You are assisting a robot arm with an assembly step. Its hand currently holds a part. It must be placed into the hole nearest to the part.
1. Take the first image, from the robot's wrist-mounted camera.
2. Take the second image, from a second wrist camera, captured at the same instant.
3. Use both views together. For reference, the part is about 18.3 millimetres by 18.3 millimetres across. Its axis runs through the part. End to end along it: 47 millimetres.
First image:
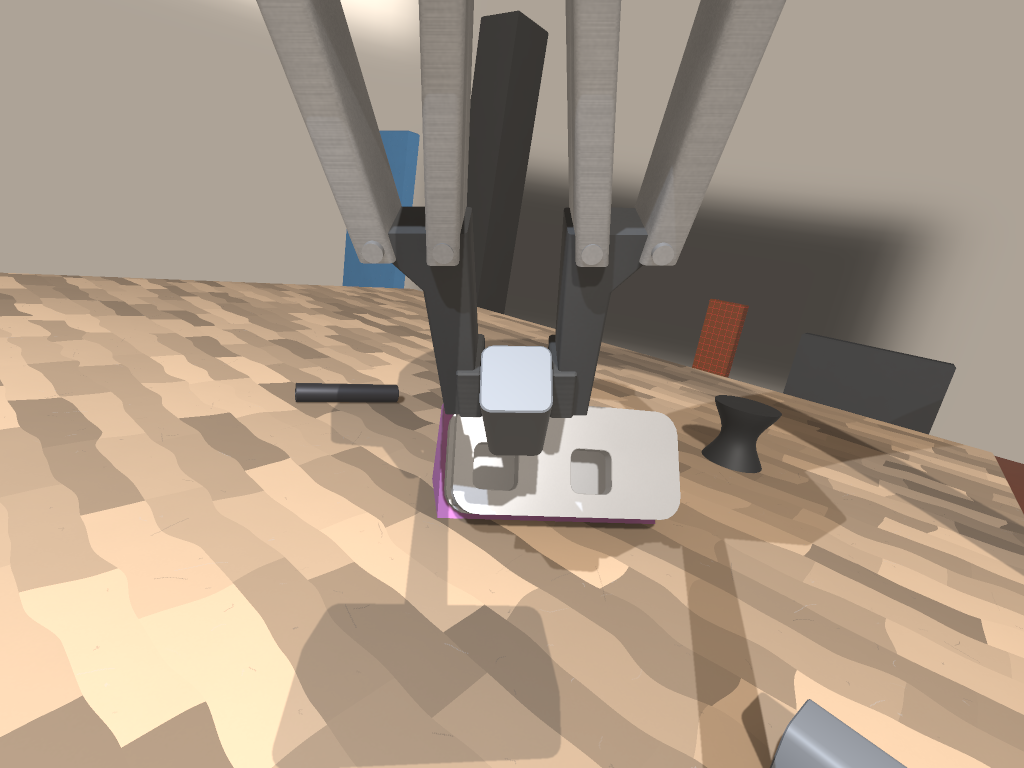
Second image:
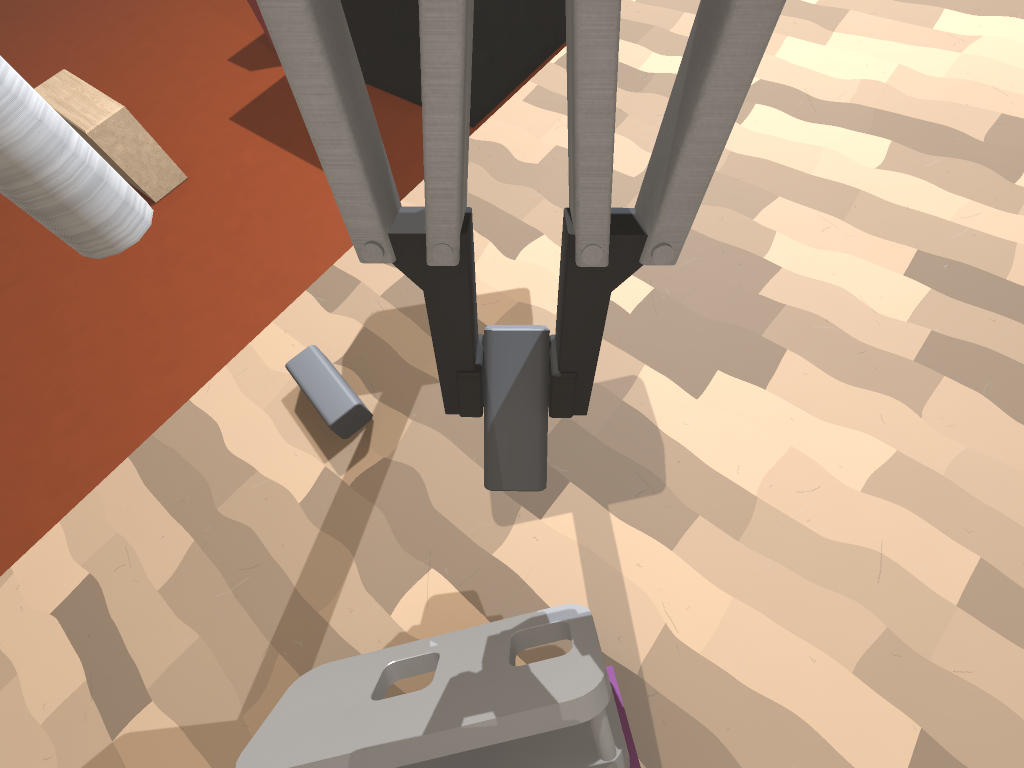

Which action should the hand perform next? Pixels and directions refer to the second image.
Swing the part's rear end 14.7 degrees left and 8.9 degrees away from the camera, pivoting on its tip. Move the part 6 mm left and 8 mm away from the camera. Then push it straight in.
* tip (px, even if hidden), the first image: (515, 429)
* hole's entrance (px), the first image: (496, 466)
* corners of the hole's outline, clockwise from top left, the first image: (474, 441), (519, 444), (517, 490), (472, 488)
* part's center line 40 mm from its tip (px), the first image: (516, 386)
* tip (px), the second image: (515, 480)
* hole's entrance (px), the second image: (539, 641)
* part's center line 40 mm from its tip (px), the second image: (516, 349)
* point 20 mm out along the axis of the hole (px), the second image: (523, 583)
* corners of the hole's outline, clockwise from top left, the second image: (510, 632), (567, 618), (572, 652), (508, 668)
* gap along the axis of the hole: 55 mm
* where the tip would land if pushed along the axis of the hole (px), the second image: (561, 650)
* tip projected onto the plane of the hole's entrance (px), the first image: (482, 447)
